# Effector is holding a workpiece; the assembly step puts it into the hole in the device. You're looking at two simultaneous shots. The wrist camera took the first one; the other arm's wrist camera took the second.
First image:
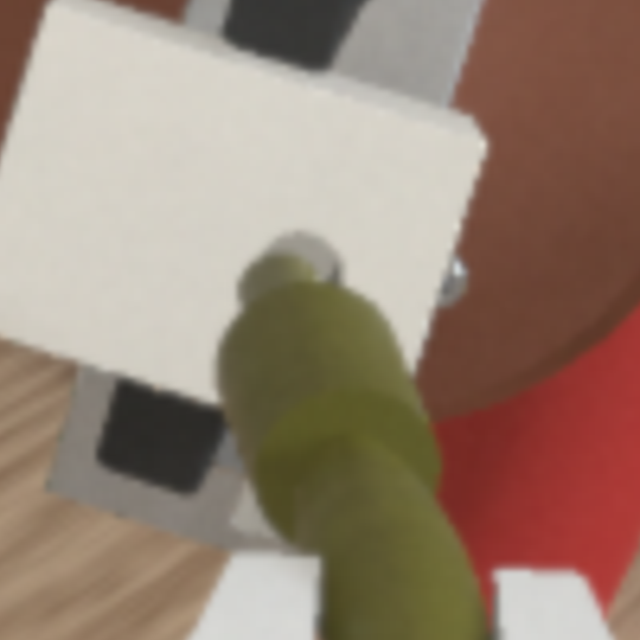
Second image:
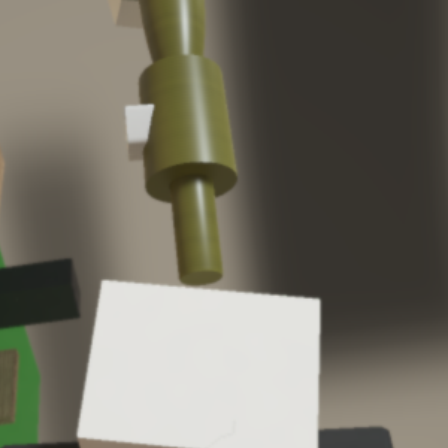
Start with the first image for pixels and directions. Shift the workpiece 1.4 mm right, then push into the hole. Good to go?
No. Swing the workpiece's rear end 8 degrees left and 14 degrees up in the image, pivoting on its tip. Then make that move, and slide it straight in.
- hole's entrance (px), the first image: [299, 275]
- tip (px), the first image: [277, 288]
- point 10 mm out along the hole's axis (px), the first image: [300, 300]
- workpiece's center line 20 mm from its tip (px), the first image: [329, 427]
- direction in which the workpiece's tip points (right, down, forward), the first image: [-0.19, -0.28, 0.94]
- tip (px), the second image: [201, 278]
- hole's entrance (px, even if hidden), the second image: [196, 330]
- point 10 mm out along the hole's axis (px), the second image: [204, 253]
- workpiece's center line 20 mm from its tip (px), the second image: [184, 122]
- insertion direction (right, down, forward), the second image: [-0.11, 0.89, -0.44]
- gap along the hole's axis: 7.5 mm
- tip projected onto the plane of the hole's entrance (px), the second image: [195, 336]
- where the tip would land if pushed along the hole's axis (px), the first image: [277, 270]

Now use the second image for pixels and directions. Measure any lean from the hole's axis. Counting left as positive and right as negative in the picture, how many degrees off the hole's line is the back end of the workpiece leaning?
11°

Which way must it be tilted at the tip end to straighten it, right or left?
left
